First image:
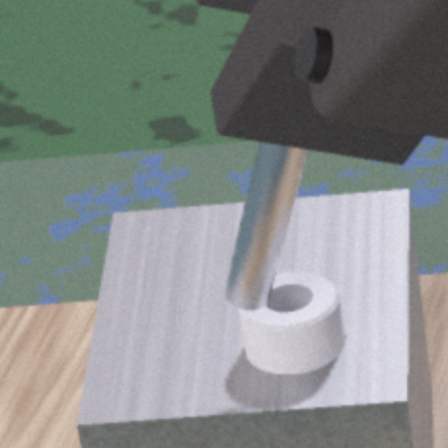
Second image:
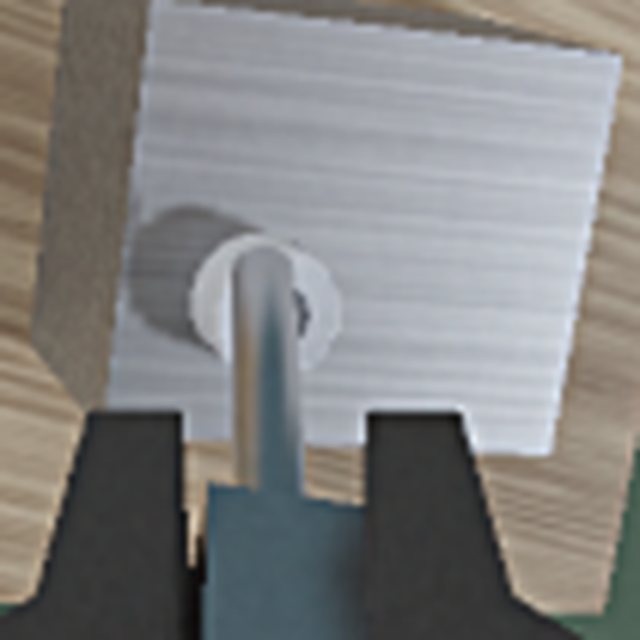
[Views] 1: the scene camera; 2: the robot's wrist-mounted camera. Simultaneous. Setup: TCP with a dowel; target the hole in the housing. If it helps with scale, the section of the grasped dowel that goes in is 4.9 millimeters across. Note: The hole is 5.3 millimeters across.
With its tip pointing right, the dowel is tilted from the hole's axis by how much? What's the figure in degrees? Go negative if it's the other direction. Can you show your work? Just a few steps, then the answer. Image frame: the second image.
Tip at [263, 274]
30 mm back along its center line: [269, 498]
If it were straight, that would be at [408, 379]
The difference has a component of 125.9 px left
At about 14.76 px/mm, that's 125.9 / 14.76 = 8.5 mm
Its rear end leans asin(8.5 / 30) = 16° that way, so its tip points right
Answer: +16
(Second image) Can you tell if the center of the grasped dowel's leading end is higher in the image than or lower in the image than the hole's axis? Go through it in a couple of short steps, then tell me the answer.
Tip at [263, 274], hole at [278, 316]
Gap along the axis ≈ 2.9 mm
Pushed straight in, it lands at [251, 265]
Its miss has a component of 53.2 px up in the image
Scale that way ≈ 12.6 px/mm
Offset = 53.2 / 12.6 = 4.2 mm
Answer: higher
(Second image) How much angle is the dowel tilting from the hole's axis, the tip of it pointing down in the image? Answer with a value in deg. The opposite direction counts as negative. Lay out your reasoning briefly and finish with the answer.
Tip at [263, 274]
30 mm back along its center line: [269, 498]
If it were straight, that would be at [408, 379]
The difference has a component of 116.8 px down in the image
At about 15.02 px/mm, that's 116.8 / 15.02 = 7.8 mm
Its rear end leans asin(7.8 / 30) = 15° that way, so its tip points up in the image
Answer: -15
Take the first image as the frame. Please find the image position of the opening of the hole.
[288, 298]
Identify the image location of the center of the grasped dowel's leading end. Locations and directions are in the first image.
[247, 292]
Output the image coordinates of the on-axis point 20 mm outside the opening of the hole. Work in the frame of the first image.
[264, 135]
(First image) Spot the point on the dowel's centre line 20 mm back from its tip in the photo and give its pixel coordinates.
[279, 161]
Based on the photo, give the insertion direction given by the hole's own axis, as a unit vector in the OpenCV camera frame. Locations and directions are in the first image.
[0.12, 0.83, 0.54]
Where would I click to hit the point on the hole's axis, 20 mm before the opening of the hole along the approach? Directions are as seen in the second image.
[367, 385]
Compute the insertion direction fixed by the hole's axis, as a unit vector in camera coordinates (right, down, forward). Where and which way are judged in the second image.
[-0.31, -0.34, 0.89]
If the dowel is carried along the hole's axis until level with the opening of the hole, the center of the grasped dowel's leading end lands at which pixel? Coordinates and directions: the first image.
[250, 315]
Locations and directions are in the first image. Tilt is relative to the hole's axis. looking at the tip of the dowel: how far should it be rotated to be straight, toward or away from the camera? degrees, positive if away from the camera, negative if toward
-17°
